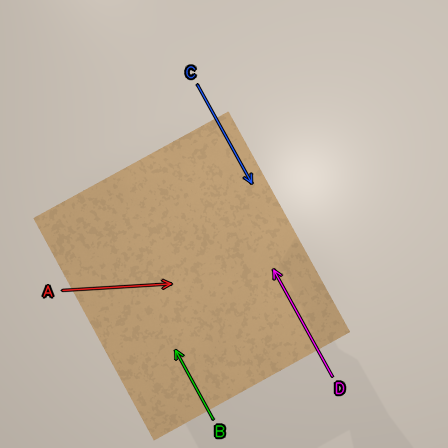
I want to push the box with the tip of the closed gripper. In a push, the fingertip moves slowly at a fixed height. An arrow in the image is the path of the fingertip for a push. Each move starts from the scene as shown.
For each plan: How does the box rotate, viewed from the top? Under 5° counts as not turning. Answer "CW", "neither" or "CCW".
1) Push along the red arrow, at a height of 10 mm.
CCW
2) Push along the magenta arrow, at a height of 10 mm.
CCW
